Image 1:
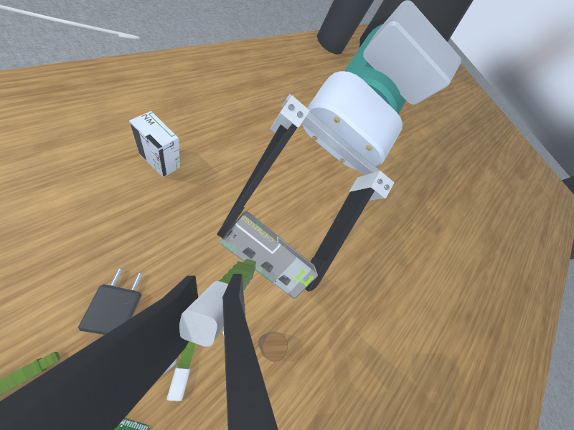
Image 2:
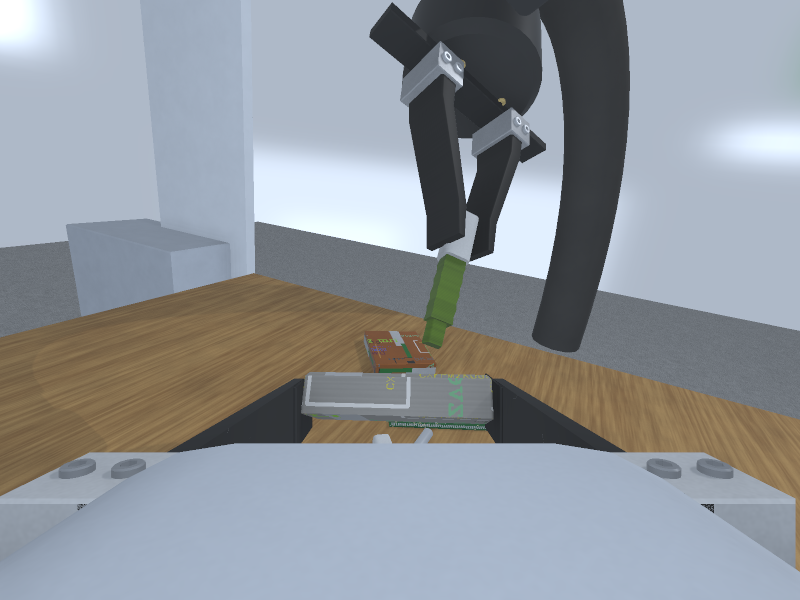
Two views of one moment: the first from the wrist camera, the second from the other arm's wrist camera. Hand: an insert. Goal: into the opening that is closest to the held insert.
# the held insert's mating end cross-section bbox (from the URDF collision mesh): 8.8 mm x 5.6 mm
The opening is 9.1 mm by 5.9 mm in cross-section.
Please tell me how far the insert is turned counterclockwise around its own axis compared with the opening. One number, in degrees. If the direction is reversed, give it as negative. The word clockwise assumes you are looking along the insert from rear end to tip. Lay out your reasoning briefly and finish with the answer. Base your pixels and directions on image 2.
Across its tip, its midline runs from (423, 342) to (440, 348)
Matched to the opening, that would run from (422, 343) to (442, 347)
So it's rolled about 27° counterclockwise
Final answer: 27

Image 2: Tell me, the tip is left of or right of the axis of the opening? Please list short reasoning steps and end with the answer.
Tip at (432, 345), opening at (436, 381)
Gap along the axis ≈ 15.7 mm
Pushed straight in, it lands at (432, 381)
Its miss has a component of 4.2 px left
Scale that way ≈ 2.37 px/mm
Offset = 4.2 / 2.37 = 1.8 mm
Final answer: left

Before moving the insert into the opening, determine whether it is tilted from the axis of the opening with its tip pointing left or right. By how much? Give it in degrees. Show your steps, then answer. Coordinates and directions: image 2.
Tip at (432, 345)
50 mm back along its center line: (455, 248)
If it were straight, that would be at (432, 245)
The difference has a component of 22.8 px right
At about 2.07 px/mm, that's 22.8 / 2.07 = 11.0 mm
Its rear end leans asin(11.0 / 50) = 13° that way, so its tip points left
Final answer: 13° left
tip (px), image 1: (250, 263)
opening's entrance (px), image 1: (249, 252)
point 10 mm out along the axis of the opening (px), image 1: (248, 259)
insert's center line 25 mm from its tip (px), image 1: (237, 279)
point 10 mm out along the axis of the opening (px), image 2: (436, 358)
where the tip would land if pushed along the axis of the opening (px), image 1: (252, 253)
